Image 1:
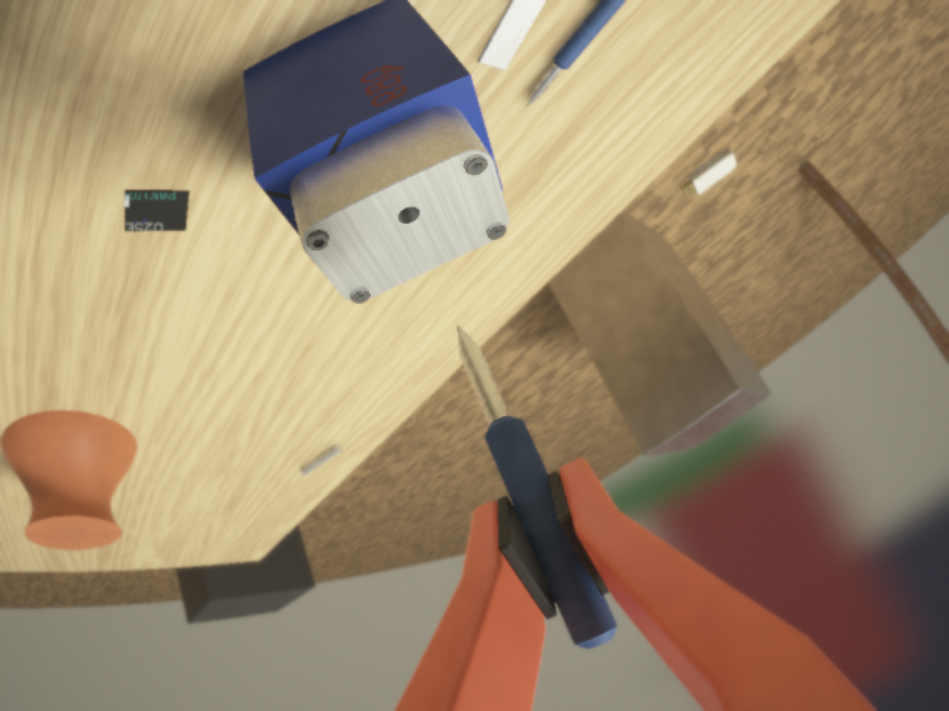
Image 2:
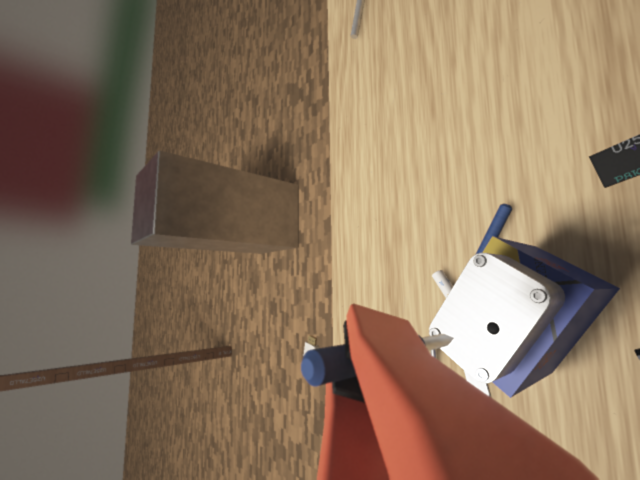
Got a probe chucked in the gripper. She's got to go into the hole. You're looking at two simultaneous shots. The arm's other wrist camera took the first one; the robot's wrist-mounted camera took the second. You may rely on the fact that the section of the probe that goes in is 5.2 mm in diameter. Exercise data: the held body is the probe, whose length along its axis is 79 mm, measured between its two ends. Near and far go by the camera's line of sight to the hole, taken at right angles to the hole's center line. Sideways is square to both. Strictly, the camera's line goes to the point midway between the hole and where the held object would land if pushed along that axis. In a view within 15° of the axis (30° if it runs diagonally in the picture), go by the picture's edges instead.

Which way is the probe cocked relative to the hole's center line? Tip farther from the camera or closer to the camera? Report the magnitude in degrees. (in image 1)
0.1° closer
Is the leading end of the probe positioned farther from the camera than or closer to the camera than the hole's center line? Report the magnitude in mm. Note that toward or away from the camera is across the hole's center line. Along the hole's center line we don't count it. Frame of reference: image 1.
0.7 mm closer
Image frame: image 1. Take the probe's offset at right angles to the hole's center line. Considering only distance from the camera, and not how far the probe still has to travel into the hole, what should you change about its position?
Move it farther from the camera
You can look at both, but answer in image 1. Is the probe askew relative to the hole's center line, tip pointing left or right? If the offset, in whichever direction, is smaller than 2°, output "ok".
ok
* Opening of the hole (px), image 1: (408, 215)
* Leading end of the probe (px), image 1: (458, 326)
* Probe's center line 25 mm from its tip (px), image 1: (497, 414)
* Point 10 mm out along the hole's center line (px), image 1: (419, 238)
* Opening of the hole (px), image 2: (493, 328)
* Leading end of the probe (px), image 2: (453, 337)
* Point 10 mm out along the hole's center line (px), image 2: (484, 330)
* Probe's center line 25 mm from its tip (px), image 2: (420, 345)
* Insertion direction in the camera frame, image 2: [0.75, 0.09, 0.65]
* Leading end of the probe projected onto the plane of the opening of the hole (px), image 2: (494, 329)
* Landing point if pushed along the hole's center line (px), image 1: (408, 213)
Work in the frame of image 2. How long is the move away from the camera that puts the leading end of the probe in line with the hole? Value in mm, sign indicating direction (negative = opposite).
0.4
